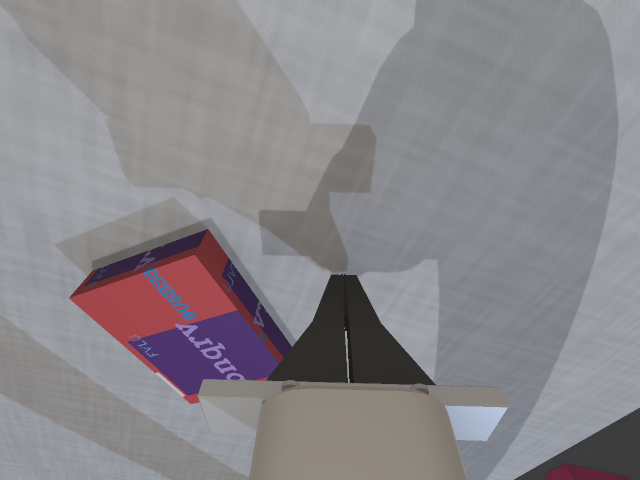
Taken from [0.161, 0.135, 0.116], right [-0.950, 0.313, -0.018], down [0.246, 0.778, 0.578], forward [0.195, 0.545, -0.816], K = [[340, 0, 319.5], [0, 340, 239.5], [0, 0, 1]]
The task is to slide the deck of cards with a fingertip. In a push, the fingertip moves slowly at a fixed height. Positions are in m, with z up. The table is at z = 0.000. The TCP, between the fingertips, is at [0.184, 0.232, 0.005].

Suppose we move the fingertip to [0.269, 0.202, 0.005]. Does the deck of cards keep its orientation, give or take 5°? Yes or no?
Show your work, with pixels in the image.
The push goes from [343, 281] to [135, 273].
In the image, it goes mostly left.
The center of mass is at [198, 329]. Projected to the push's height, it's at [200, 323].
The push's line passes above the center of mass.
Pushing left, above the center of mass, turns it counterclockwise.
Answer: No
